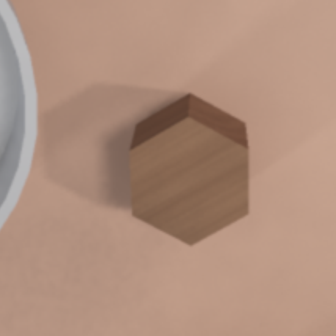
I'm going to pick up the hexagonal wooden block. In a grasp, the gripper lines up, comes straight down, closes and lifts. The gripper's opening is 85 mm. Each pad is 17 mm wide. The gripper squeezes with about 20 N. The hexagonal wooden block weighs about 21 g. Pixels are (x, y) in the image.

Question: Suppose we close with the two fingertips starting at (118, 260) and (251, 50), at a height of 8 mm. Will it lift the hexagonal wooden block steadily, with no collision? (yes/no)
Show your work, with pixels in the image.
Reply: Way in: clear.
The fingers overlap it by 22 mm from their tips.
Width at the pads: 36 mm
Once gripped, the pads press on it head-on.
Weight: about 21 g
Center of mass: (190, 167), 3 mm horizontally from the middle of where it's gripped
The pads can hold that.
Answer: yes
